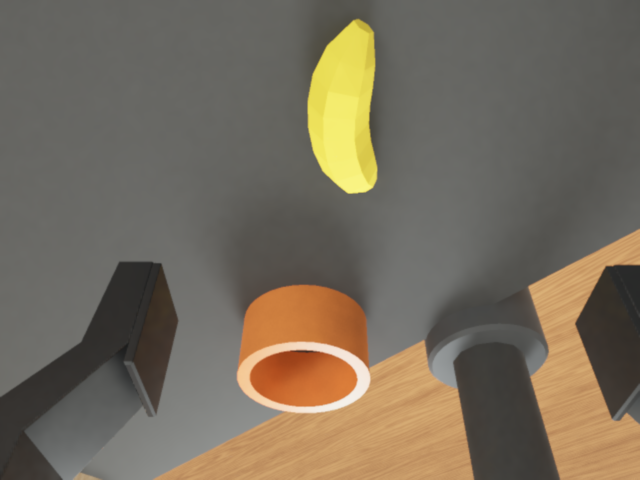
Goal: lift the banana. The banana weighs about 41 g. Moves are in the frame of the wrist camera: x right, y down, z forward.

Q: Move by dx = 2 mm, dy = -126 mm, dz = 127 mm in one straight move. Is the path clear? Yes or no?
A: No

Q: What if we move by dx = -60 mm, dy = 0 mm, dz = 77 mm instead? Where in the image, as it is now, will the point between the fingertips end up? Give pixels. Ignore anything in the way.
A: [208, 275]

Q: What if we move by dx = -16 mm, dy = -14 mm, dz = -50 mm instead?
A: [319, 241]
